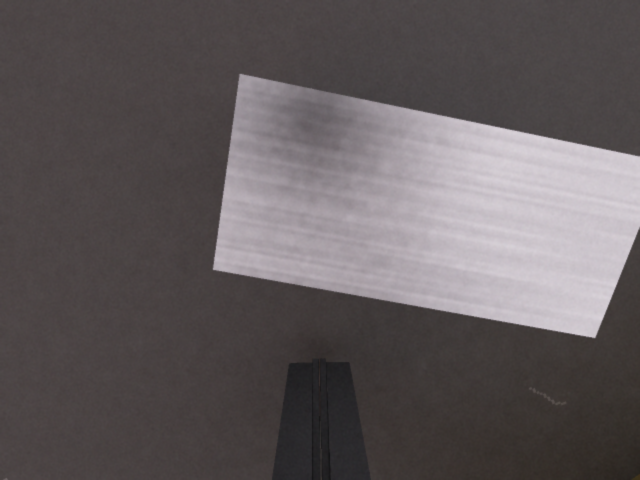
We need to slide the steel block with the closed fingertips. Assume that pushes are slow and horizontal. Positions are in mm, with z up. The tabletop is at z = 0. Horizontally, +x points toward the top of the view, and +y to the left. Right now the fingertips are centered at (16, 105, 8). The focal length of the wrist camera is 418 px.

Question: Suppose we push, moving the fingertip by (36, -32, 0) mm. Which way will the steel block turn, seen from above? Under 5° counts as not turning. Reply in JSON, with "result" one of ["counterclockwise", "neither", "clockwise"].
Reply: {"result": "counterclockwise"}
